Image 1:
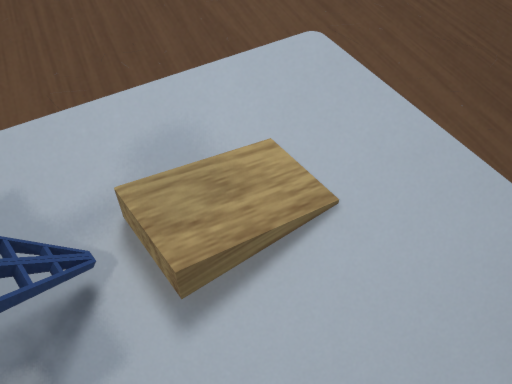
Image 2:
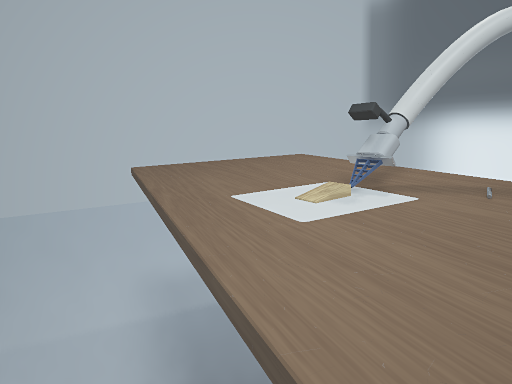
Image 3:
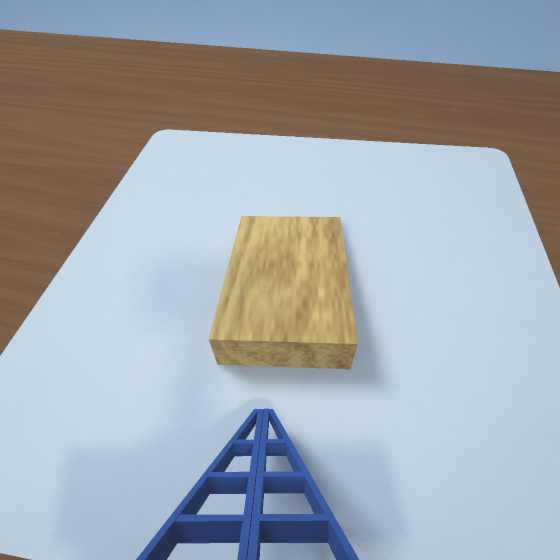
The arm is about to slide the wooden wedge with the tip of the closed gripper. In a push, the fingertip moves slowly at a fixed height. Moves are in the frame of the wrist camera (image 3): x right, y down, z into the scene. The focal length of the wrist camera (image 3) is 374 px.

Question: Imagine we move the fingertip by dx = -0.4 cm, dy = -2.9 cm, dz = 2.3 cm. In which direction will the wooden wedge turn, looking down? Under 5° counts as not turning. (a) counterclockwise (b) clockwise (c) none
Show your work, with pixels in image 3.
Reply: The push goes from [263, 413] to [256, 327].
In image 3, it goes mostly up.
The center of mass is at [286, 292]. Projected to the push's height, it's at [286, 287].
The push's line passes left of the center of mass.
Pushing up, left of the center of mass, turns it clockwise.
Answer: b
